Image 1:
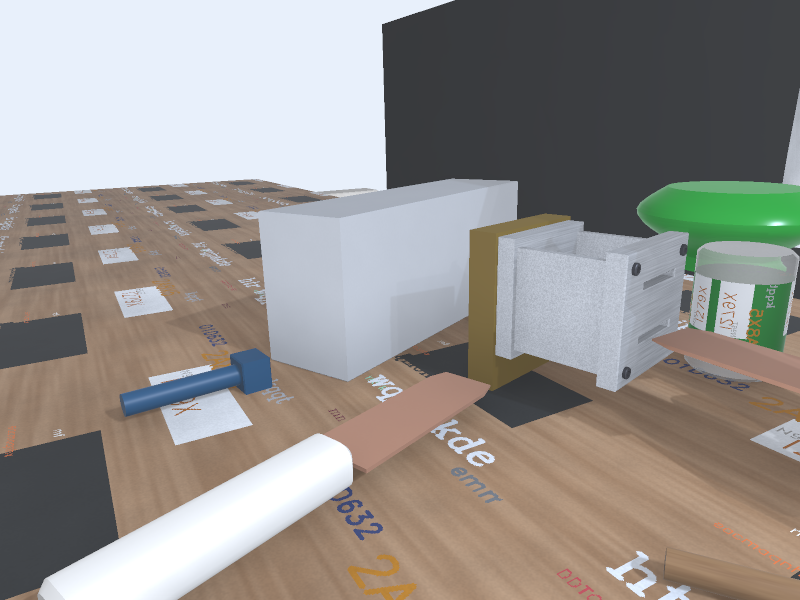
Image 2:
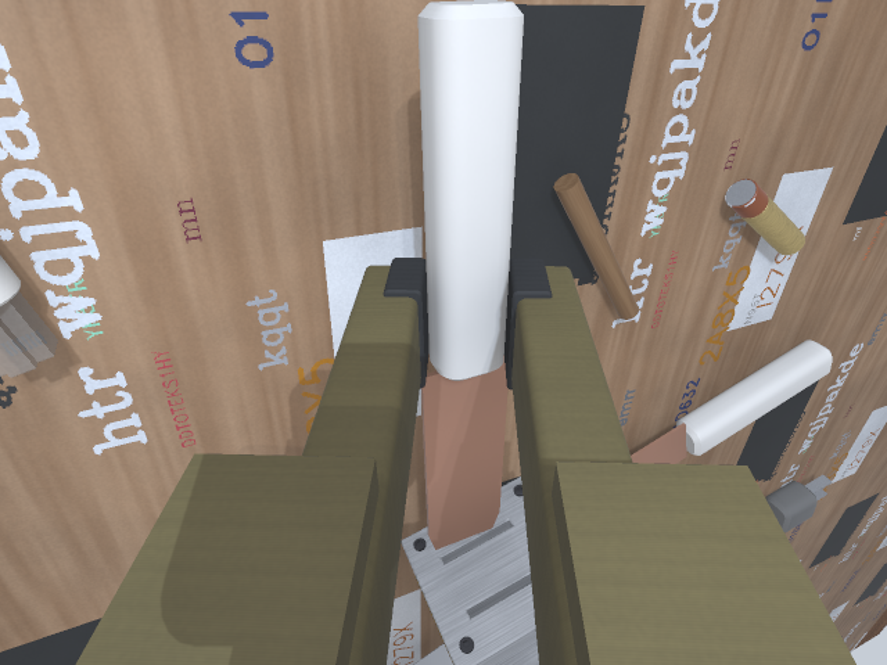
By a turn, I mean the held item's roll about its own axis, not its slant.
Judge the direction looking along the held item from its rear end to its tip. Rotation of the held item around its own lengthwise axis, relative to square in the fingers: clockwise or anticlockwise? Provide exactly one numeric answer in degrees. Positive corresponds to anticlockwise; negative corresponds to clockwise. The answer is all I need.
26
